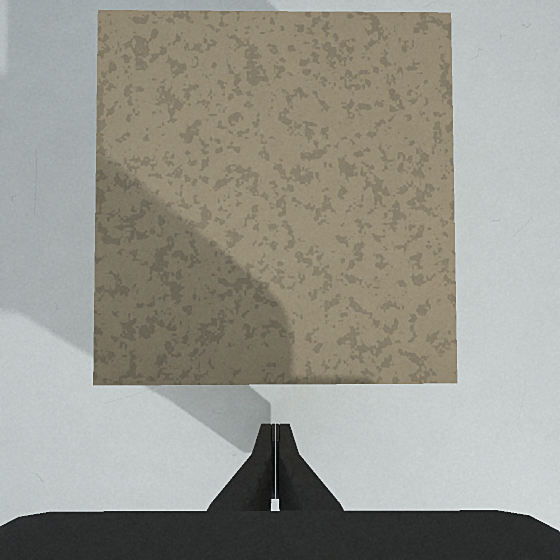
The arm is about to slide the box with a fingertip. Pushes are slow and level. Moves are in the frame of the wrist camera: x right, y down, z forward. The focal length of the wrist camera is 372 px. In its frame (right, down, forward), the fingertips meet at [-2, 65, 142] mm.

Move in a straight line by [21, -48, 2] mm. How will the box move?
It slides, and turns counterclockwise by about 10° (seen from above).
